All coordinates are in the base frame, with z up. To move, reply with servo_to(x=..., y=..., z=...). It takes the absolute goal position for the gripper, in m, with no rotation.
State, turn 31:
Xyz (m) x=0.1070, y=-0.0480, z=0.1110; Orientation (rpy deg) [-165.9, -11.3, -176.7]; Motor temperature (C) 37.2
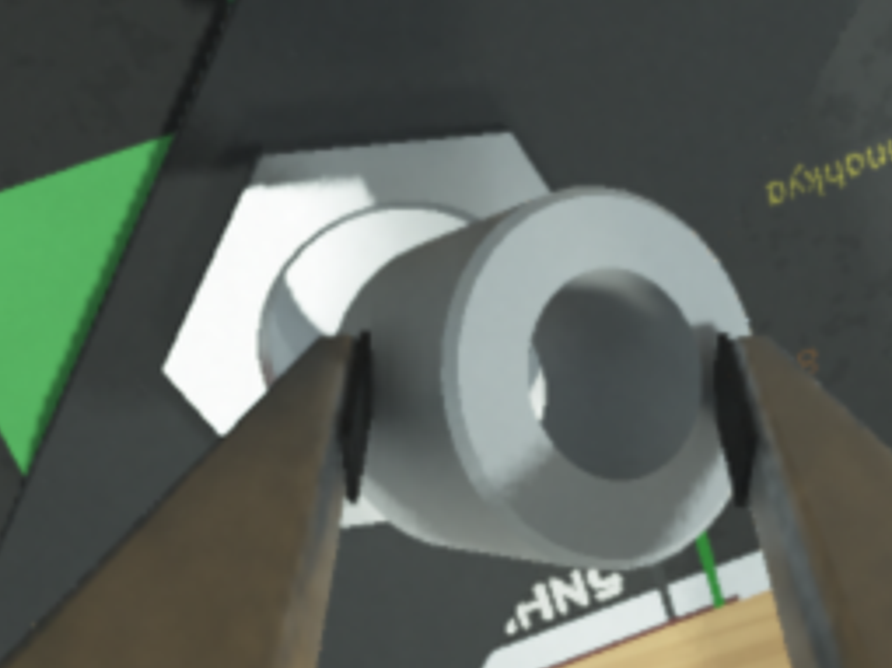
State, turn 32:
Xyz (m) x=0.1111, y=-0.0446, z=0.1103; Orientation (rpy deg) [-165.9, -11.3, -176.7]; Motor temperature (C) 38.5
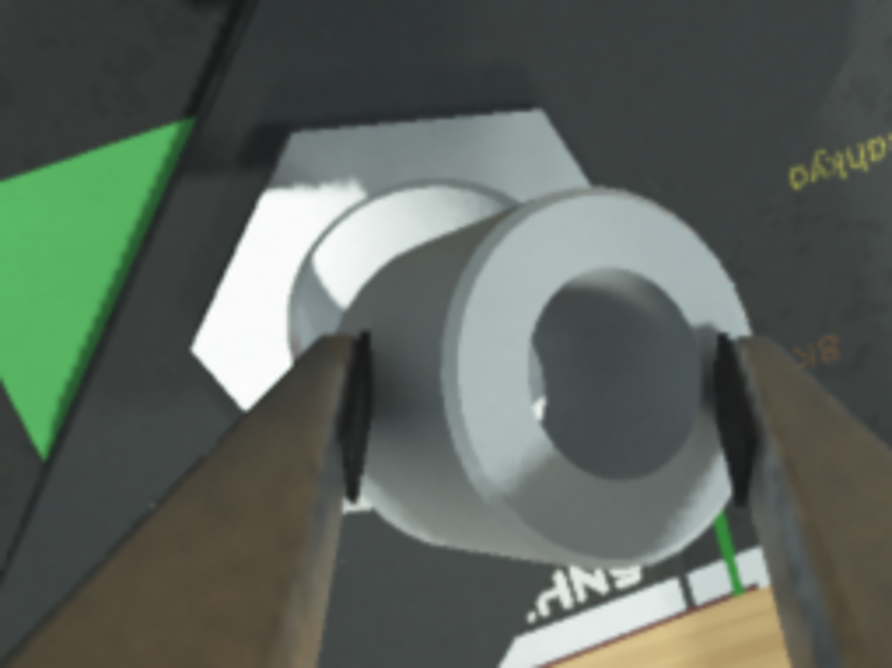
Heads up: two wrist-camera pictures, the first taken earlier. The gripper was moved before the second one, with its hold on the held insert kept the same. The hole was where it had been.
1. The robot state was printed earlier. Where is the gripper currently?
x=0.1111, y=-0.0446, z=0.1103
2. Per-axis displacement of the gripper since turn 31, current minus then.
x=0.0041, y=0.0034, z=-0.0007
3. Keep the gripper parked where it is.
servo_to(x=0.1111, y=-0.0446, z=0.1103)
